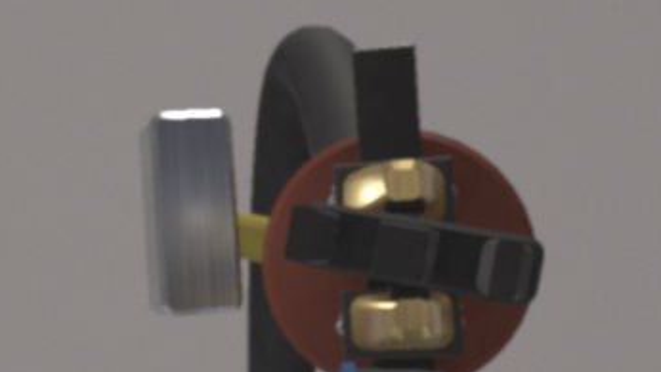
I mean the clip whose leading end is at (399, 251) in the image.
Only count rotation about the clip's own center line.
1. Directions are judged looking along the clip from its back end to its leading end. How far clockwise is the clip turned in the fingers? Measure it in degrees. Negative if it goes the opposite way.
-14
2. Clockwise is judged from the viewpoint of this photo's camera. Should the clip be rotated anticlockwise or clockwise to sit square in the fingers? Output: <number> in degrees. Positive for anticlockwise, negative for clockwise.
14
